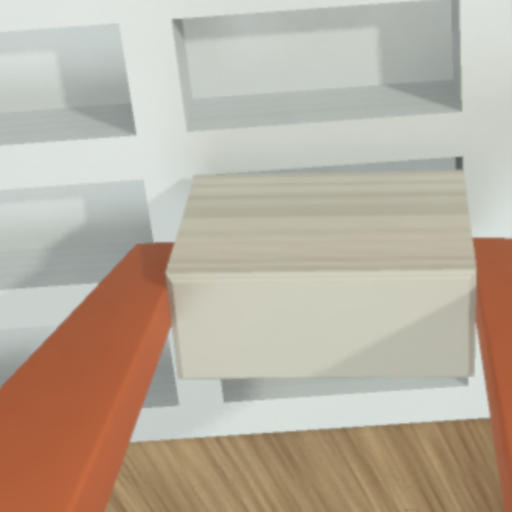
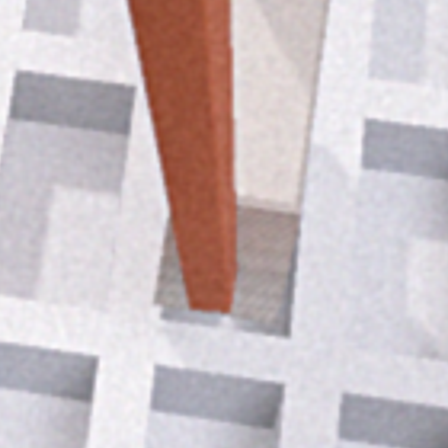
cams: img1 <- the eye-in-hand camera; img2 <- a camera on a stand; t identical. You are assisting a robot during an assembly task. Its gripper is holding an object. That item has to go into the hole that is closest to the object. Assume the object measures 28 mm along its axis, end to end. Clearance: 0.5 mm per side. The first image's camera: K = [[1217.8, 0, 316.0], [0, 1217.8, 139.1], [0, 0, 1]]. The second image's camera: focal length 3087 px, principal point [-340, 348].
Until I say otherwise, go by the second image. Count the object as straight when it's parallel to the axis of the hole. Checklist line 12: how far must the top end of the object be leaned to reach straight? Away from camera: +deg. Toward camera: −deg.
3.7°
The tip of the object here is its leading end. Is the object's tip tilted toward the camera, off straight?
No.
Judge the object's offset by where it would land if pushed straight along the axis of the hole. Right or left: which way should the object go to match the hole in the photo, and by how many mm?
Right, 1.3 mm
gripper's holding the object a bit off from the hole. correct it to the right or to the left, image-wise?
to the right
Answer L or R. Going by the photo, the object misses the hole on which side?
L
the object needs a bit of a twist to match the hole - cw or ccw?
ccw
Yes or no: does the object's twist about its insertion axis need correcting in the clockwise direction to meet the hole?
No
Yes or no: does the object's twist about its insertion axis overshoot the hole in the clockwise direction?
Yes
